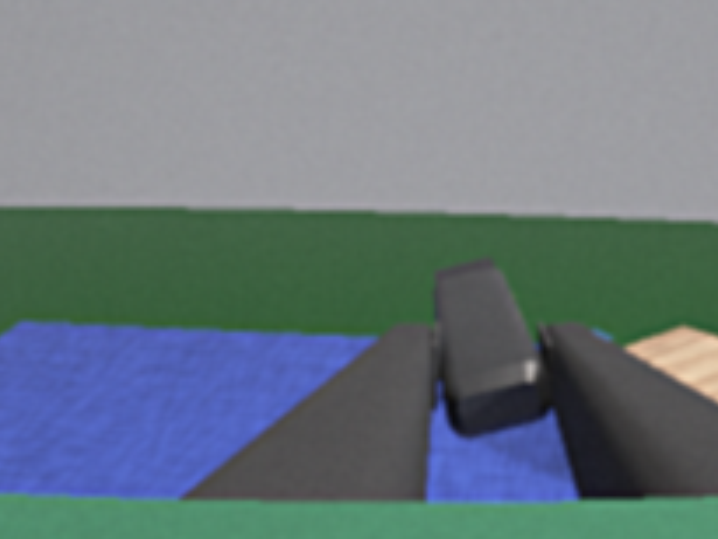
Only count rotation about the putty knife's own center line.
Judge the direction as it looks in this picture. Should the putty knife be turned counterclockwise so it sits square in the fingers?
No
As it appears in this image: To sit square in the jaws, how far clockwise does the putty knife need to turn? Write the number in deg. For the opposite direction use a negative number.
14
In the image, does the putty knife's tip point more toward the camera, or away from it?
Away
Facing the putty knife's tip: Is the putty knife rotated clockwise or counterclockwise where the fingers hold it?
Clockwise
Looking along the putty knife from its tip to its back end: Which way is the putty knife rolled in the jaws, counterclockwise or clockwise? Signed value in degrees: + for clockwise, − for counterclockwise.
14
